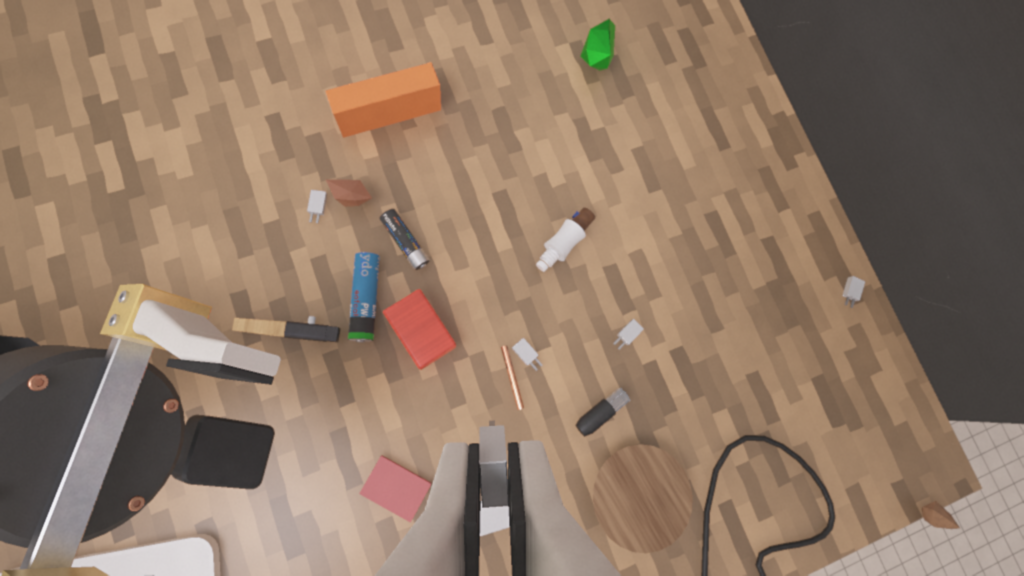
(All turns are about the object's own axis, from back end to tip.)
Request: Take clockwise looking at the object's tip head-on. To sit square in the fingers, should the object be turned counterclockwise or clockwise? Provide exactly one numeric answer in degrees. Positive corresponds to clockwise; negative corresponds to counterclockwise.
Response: -2

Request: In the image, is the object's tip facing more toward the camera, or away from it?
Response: away
